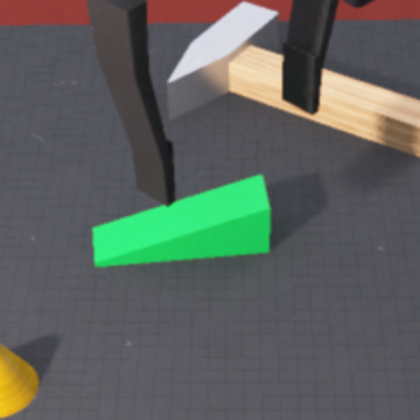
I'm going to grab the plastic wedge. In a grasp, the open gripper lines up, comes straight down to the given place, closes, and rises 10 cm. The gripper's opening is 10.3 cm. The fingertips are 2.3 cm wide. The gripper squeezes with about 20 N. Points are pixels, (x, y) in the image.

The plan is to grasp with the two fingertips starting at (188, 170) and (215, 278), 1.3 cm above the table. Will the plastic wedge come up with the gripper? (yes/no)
yes
